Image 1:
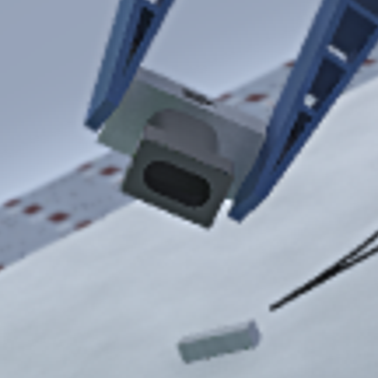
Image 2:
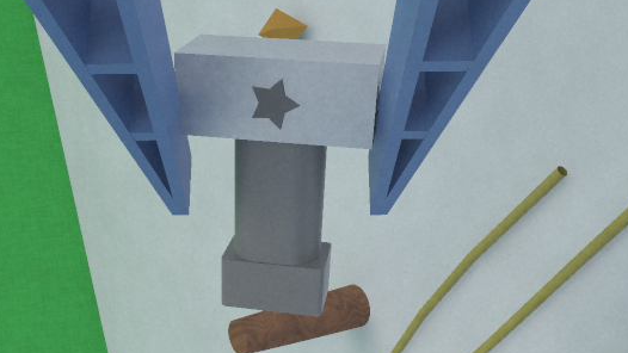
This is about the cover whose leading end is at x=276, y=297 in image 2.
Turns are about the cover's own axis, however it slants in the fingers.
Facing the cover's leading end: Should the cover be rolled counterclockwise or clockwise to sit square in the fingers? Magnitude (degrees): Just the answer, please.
9.8° clockwise

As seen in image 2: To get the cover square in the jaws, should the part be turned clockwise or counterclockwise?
counterclockwise

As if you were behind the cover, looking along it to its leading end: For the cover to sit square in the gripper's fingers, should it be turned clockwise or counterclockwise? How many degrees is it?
9.8° counterclockwise
